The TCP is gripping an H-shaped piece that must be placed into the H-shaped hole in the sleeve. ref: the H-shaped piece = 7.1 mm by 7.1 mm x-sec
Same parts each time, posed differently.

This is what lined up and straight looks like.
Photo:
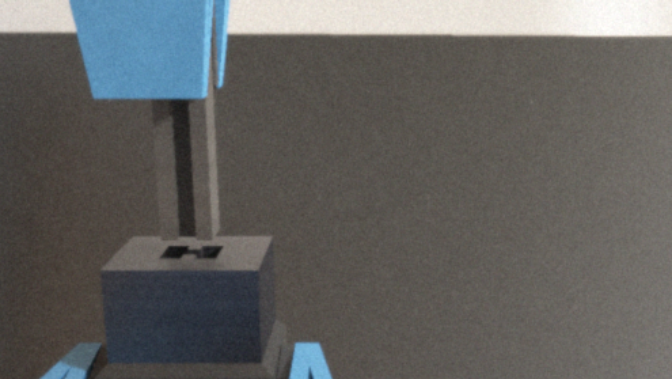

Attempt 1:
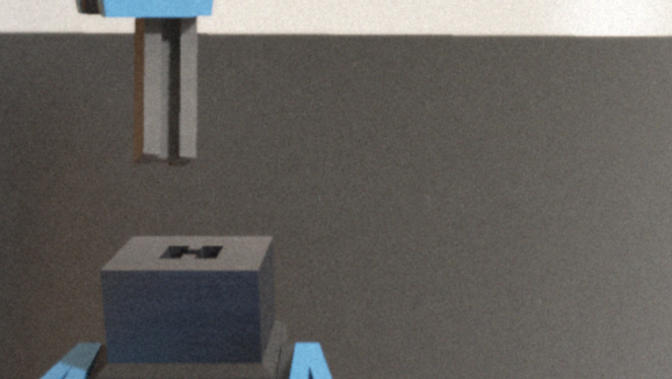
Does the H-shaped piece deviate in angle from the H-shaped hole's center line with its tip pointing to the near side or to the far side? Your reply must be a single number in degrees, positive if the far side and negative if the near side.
-19

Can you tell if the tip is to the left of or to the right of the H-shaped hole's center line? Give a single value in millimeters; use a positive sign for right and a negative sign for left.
-3.0

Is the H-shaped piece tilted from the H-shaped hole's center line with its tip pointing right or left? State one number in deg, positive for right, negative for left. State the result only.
-4

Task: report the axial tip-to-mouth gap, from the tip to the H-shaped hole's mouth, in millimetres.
12.8 mm

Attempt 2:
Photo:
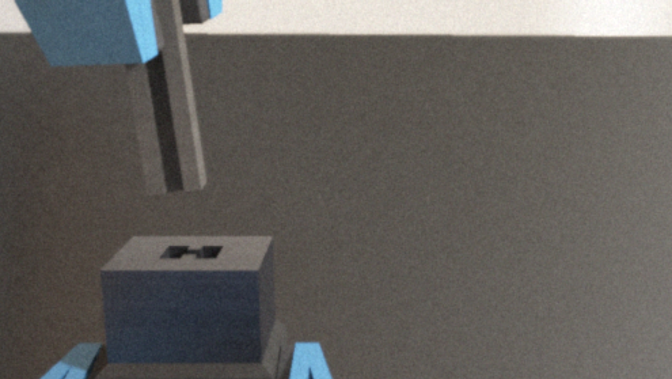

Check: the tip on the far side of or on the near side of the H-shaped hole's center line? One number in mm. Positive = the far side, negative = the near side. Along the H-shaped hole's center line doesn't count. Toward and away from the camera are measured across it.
-3.7

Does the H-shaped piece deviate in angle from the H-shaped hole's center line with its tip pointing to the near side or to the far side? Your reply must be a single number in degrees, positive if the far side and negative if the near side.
-2

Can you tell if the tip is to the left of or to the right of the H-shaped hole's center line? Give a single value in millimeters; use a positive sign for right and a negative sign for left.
-1.4

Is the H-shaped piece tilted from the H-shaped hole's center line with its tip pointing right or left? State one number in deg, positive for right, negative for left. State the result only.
6

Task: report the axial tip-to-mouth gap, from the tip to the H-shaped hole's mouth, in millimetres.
9.4 mm

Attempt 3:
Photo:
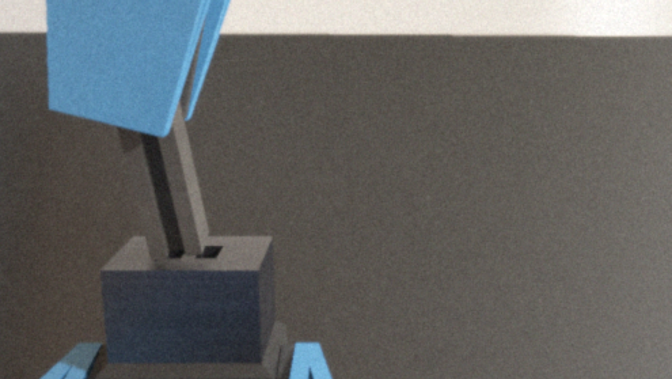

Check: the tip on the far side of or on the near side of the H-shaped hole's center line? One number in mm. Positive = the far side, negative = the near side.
-2.1

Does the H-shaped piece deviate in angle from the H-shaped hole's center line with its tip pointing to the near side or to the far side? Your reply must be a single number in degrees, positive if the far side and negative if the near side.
11

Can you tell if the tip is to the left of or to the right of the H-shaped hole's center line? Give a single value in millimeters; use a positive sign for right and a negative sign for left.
-1.5

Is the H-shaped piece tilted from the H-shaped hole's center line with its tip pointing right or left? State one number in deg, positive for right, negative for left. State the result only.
9

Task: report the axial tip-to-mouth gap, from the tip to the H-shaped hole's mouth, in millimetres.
1.3 mm

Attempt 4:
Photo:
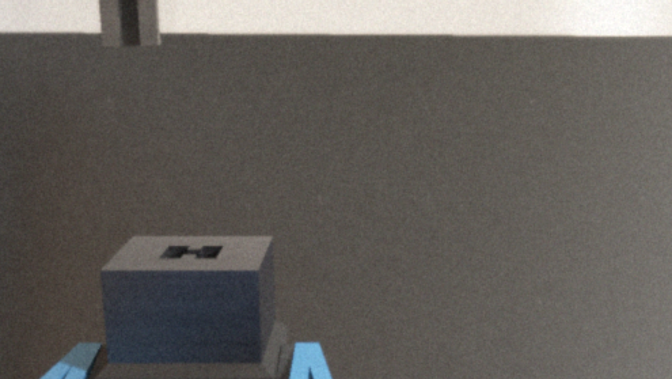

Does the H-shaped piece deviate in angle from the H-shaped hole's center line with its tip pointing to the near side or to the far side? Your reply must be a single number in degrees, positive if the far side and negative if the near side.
0

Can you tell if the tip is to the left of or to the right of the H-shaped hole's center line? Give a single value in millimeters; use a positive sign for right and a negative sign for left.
-6.2

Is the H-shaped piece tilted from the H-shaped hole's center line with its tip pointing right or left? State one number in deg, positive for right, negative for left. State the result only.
0

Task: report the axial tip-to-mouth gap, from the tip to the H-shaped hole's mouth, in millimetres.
27.9 mm

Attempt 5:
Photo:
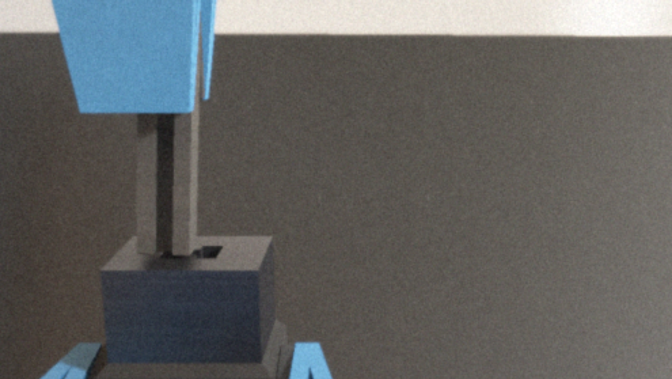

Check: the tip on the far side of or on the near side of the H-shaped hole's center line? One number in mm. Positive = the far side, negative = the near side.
-1.6

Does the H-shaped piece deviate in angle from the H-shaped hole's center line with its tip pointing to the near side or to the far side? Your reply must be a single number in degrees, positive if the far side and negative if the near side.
-4

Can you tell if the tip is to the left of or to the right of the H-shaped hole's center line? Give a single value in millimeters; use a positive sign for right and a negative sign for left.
-3.4

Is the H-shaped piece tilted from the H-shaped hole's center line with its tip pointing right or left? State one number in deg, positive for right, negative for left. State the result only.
-4

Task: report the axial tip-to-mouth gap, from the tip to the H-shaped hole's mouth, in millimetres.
0.6 mm

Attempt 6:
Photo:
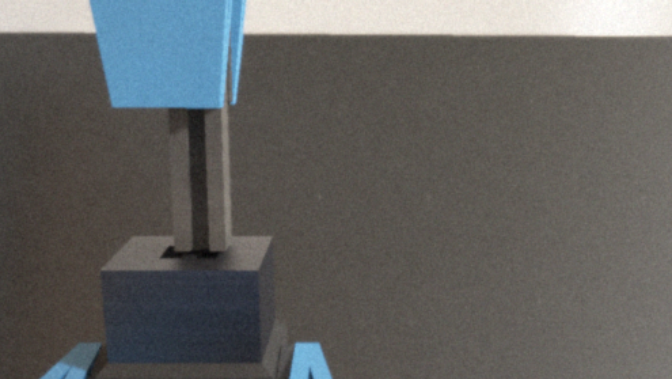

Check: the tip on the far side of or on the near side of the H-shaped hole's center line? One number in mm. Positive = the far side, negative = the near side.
0.7

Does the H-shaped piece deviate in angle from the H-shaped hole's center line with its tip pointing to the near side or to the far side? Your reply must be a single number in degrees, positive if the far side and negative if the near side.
-4

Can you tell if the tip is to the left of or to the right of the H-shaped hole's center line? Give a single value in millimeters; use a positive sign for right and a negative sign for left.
1.7

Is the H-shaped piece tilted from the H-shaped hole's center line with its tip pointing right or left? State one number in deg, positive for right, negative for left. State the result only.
-1

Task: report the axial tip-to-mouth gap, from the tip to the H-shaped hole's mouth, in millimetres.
0.4 mm

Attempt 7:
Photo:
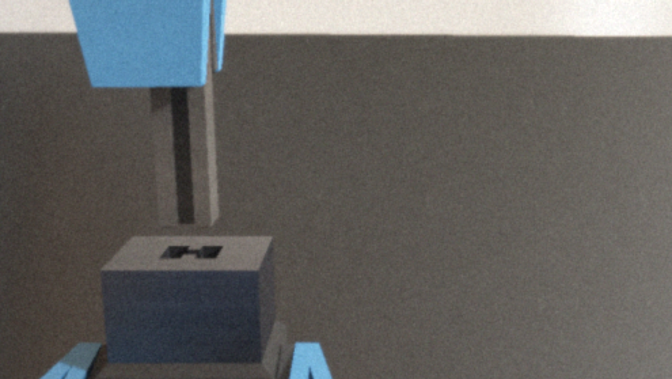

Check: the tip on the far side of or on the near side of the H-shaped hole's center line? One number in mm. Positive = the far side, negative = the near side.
-0.1

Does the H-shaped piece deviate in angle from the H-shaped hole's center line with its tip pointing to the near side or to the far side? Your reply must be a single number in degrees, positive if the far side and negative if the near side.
0

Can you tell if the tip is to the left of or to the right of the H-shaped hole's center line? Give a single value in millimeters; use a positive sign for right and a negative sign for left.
-0.1

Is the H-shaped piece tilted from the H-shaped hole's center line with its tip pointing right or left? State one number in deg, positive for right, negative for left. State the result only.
0

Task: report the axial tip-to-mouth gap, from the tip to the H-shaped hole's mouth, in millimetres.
4.3 mm
